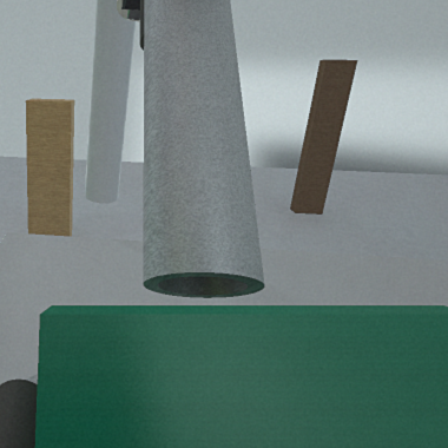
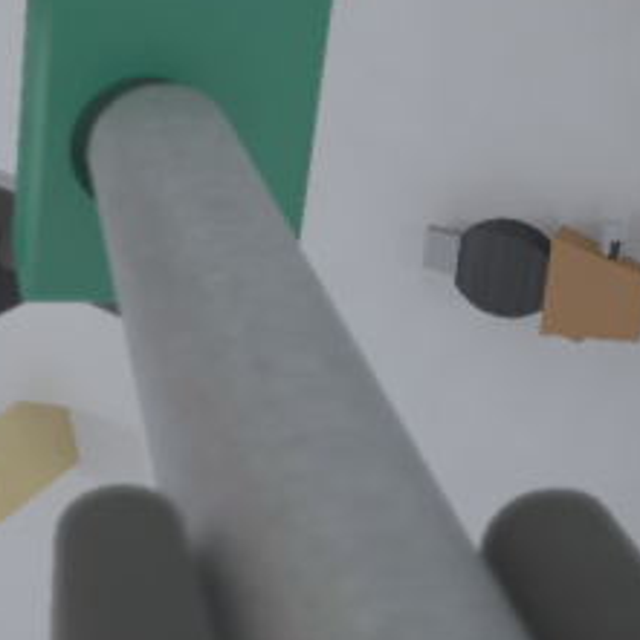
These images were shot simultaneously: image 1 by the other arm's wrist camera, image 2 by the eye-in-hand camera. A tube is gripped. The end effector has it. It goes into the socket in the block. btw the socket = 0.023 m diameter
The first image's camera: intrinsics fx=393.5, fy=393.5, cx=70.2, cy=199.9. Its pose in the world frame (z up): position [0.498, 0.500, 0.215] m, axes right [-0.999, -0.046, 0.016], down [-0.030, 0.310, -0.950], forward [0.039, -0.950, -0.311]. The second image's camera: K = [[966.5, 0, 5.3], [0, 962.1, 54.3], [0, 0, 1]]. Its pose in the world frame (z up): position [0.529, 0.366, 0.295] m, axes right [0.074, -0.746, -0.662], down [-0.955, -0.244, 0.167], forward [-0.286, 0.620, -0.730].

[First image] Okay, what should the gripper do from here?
Swing the tube's back end 5° to the left, pivoting on its tip. Move the tube 2 mm to the right. Then guide it straight in.
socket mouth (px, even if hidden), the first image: (219,324)
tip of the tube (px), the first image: (201,286)
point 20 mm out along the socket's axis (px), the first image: (202,220)
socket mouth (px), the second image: (142,146)
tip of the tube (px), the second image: (160,151)
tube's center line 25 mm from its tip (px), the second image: (192,236)
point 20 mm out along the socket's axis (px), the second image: (173,197)
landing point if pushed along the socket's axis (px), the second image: (150,136)
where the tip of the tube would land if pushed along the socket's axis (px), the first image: (207,325)
